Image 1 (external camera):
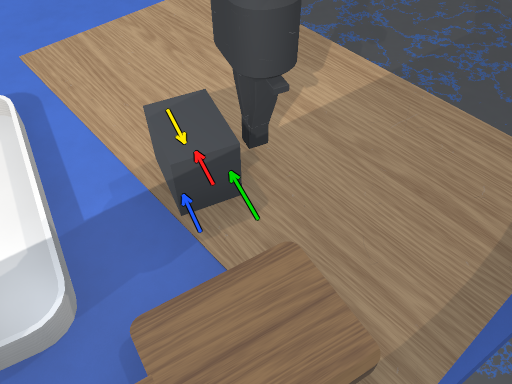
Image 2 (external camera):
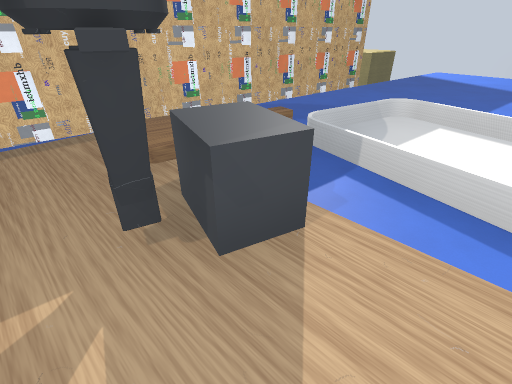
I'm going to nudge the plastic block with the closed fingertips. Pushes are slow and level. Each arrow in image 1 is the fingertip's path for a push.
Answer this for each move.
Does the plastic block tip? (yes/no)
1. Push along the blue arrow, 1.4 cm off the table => no
